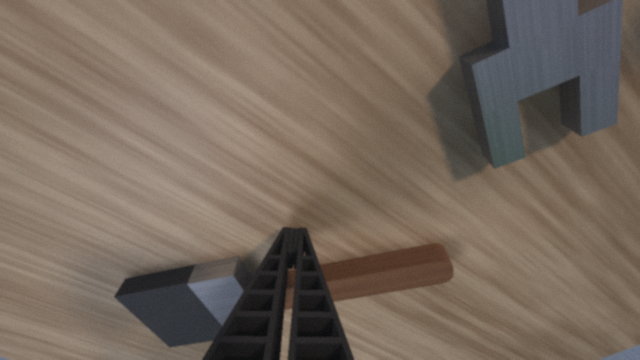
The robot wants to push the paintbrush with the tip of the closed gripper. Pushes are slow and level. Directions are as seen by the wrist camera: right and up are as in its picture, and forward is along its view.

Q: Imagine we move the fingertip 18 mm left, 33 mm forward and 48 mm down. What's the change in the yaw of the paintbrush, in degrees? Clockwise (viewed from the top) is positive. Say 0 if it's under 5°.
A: 22

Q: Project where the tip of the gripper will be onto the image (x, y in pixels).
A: (269, 306)

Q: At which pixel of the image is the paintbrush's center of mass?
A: (251, 296)

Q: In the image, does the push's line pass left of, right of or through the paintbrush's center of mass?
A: Right of it

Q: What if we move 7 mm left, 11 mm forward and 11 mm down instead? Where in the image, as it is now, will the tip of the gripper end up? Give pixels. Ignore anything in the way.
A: (283, 253)
